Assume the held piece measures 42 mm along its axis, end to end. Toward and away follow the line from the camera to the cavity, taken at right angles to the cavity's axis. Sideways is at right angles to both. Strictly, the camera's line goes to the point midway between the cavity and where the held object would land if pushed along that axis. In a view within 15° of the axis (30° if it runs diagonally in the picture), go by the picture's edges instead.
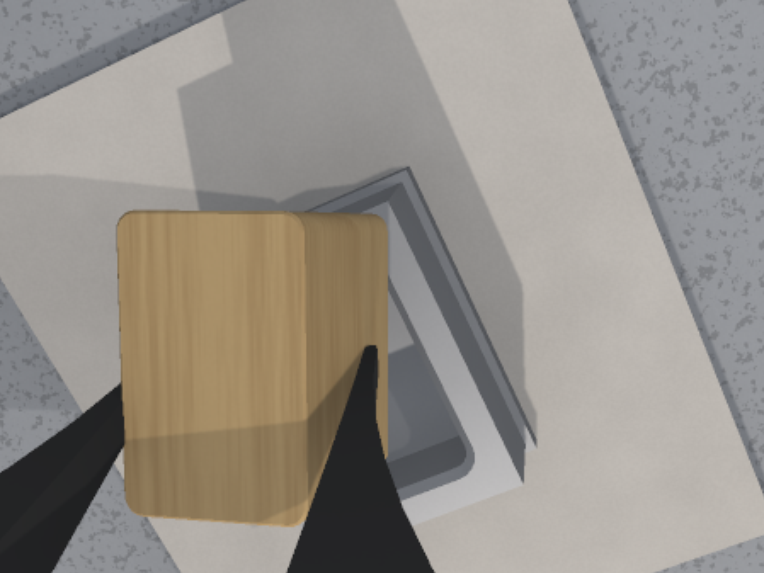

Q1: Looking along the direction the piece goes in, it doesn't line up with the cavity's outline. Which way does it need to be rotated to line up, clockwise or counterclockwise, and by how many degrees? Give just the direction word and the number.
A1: counterclockwise 22
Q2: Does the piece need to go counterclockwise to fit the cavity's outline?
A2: Yes
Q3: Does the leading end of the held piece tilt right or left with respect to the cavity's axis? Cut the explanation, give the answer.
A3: right
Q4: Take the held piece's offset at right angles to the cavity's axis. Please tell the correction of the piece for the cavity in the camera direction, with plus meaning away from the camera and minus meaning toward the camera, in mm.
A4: +11 mm
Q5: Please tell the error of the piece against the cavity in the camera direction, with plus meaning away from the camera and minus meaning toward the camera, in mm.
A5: -11 mm
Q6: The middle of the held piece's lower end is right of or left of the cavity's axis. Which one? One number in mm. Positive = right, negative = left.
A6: -12
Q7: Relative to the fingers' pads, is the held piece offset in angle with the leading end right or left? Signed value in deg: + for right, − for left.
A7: +12
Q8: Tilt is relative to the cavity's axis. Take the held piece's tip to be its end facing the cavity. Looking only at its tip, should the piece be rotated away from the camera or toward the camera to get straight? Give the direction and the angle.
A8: Toward the camera, 7°
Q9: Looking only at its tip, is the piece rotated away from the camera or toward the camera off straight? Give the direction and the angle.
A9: Away from the camera, 7°
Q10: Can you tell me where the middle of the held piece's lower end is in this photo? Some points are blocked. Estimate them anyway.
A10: (311, 339)
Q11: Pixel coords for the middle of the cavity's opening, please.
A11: (351, 392)
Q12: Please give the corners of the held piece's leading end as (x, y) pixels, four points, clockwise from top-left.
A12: (237, 214), (385, 216), (386, 464), (241, 455)
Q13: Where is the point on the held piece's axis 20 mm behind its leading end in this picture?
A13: (269, 351)
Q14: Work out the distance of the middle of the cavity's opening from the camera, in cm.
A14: 21.7 cm
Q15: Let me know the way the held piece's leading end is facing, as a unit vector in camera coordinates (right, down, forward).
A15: [0.20, -0.10, 0.98]
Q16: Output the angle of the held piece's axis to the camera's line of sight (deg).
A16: 23
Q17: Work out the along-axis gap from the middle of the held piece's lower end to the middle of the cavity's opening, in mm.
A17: 10
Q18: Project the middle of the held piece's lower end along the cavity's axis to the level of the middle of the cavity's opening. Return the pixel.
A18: (322, 322)
